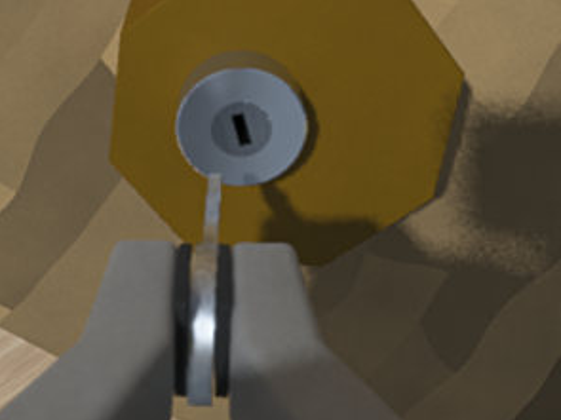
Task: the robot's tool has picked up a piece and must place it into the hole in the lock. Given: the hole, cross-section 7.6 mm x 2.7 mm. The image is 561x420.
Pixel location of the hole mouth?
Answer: (241, 129)

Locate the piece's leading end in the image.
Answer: (215, 178)

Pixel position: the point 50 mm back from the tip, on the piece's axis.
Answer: (201, 356)

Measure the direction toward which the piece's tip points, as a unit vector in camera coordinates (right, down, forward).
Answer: [0.04, -0.38, 0.92]

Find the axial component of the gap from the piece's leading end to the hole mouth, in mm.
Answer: 20.0 mm

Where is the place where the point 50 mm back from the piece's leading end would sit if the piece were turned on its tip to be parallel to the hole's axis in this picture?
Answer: (214, 353)

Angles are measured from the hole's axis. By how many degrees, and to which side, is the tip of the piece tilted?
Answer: 2° to the right

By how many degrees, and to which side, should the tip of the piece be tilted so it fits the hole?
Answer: 2° to the left

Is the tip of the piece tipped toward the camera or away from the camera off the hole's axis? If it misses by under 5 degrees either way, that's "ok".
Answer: ok

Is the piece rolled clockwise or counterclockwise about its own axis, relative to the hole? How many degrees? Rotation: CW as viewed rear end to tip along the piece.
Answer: Clockwise, 17 degrees

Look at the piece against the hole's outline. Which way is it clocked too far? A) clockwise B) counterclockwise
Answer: A

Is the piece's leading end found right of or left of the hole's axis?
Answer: Left

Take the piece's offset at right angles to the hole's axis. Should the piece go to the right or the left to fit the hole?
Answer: It should go to the right.
